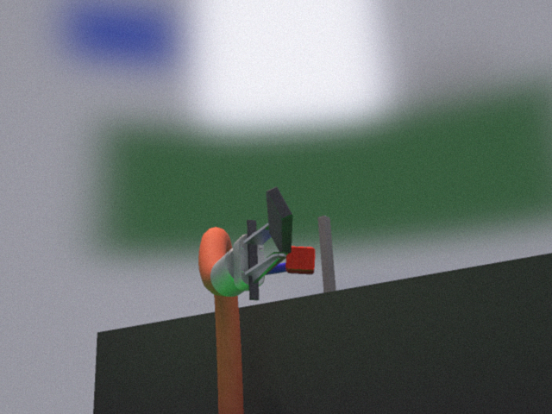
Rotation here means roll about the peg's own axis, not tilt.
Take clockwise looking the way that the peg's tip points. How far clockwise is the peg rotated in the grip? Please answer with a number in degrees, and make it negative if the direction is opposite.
24
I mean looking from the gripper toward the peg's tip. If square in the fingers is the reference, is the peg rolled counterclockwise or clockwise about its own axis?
clockwise
